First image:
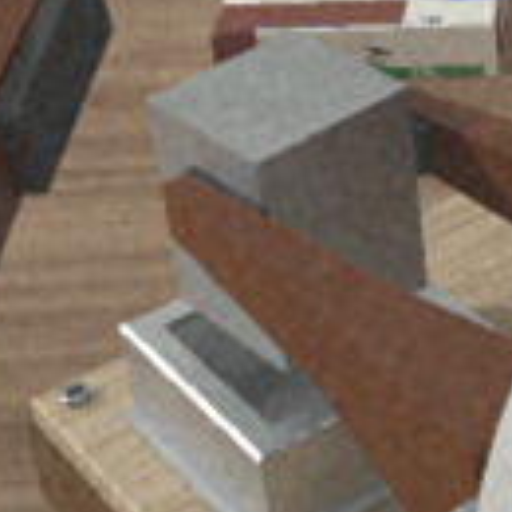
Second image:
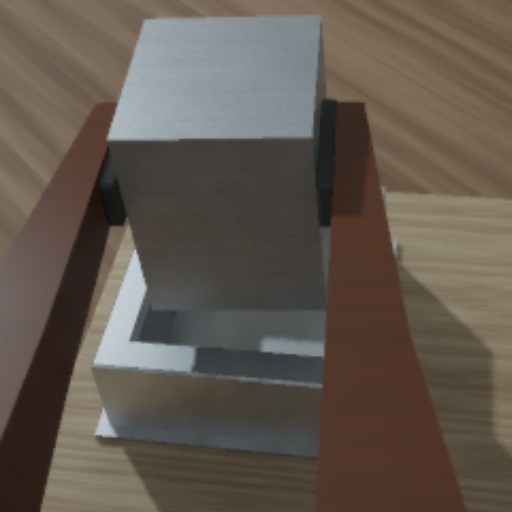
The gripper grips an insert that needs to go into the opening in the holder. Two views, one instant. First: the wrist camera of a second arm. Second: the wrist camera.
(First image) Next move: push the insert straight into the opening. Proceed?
Not yet. Roll the insert 5 degrees clockwise, as seen from its top. Then slide it straight in.
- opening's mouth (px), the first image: [308, 327]
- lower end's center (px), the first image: [304, 292]
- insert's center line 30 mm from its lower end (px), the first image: [281, 127]
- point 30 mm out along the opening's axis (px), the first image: [287, 164]
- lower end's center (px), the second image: [248, 242]
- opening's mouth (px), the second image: [250, 267]
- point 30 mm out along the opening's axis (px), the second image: [231, 137]
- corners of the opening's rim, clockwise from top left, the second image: [183, 195], [351, 206], [329, 353], [136, 337]
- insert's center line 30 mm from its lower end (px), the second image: [226, 105]
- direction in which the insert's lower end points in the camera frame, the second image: [0.06, 0.78, 0.62]
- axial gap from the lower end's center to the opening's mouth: 6.4 mm
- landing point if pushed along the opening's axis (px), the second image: [251, 267]
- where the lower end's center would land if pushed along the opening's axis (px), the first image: [308, 326]

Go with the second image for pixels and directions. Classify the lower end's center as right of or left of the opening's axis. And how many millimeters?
right, 0.2 mm

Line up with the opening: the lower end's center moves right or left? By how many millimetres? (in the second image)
left, 0.2 mm
